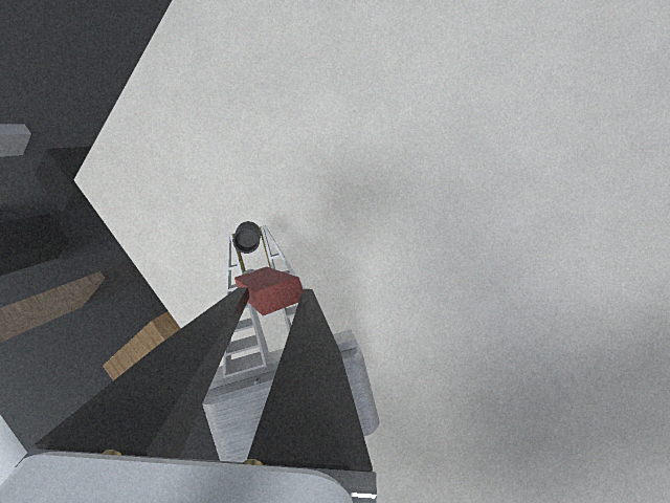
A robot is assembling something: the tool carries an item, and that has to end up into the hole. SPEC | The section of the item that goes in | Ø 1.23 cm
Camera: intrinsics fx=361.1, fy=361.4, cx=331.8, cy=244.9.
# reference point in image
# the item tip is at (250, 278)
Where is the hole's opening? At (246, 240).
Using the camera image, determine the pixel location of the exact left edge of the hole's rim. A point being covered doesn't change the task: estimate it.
(235, 238)
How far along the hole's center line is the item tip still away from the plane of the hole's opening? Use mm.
Can't tell exactly from nearly end-on: roughly 0 to 22 mm. A side view would help.
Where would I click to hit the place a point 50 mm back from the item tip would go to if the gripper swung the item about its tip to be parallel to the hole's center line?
(244, 313)
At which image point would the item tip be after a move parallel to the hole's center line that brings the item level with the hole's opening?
(251, 272)
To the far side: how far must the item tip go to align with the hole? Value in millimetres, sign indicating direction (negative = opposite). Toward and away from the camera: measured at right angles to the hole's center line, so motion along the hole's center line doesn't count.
-20.4
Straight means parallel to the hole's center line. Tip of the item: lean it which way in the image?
Right
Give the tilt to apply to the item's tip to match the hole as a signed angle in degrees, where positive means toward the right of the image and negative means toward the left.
+10°
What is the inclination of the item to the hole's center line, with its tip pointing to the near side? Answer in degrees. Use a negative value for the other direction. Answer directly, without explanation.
-16
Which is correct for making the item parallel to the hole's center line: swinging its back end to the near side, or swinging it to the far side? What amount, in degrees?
far side, 16°
